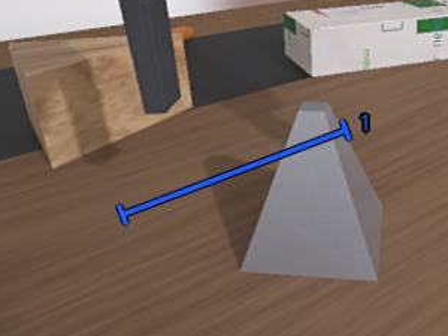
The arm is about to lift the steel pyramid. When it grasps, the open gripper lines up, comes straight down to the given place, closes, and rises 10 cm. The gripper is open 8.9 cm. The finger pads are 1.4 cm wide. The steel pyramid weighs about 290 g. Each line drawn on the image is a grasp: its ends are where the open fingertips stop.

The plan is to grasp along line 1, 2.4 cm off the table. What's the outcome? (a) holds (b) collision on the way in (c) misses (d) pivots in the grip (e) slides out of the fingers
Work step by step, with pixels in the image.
Open fingertips: [122, 214] and [345, 130]
Way in: clear.
The fingers overlap it by 1.0 cm from their tips.
They meet a corner or a slope.
That's too steep for friction to hold.
Answer: e
